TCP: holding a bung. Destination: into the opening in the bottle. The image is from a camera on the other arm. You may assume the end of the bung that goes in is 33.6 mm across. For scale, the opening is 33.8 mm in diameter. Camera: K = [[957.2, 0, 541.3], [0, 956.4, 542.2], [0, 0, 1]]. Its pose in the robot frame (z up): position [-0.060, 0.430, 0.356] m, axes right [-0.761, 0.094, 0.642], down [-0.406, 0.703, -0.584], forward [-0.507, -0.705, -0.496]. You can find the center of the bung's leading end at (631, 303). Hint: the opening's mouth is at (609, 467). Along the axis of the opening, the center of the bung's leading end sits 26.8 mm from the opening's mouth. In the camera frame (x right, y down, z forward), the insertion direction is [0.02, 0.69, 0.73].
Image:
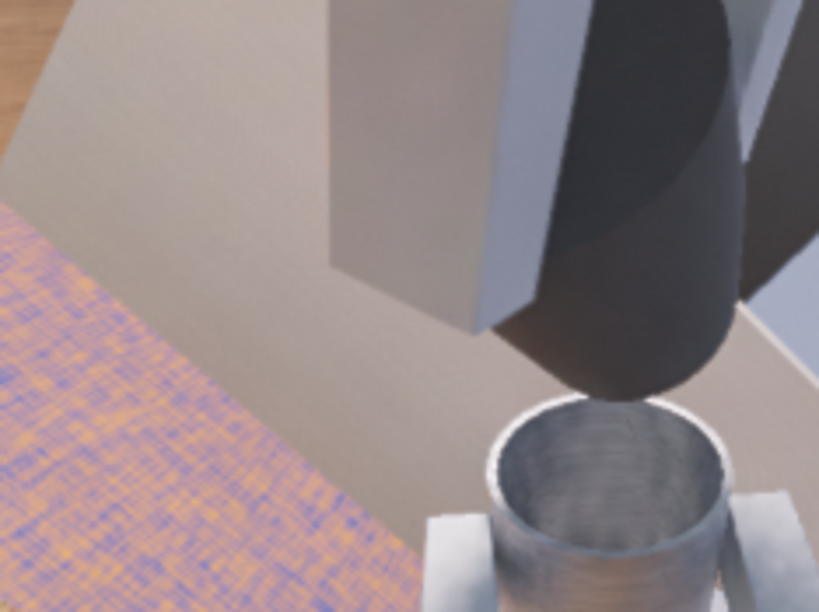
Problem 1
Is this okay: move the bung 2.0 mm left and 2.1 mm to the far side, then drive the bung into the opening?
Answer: No. That move goes the wrong way. Tilt the bung's rear end 14.3° right and 29.7° to the far side, pivoting on its leading end. Move the bung 2.0 mm left and 2.1 mm to the near side. Then push it straight in.
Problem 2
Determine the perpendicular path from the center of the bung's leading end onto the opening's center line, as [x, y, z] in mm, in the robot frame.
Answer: [1.7, 1.7, -1.6]
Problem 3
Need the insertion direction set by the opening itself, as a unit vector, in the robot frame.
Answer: [-0.66, -0.03, -0.75]
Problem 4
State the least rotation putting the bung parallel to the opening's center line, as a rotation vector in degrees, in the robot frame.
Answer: [20, -20, -17]
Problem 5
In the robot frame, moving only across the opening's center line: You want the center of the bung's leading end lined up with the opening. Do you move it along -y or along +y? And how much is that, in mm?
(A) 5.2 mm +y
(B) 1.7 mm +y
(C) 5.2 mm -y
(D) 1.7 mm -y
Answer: B
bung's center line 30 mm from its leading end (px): (566, 163)
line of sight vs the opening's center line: 47.9°
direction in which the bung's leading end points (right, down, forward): [0.30, 0.24, 0.92]
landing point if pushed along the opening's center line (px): (622, 458)
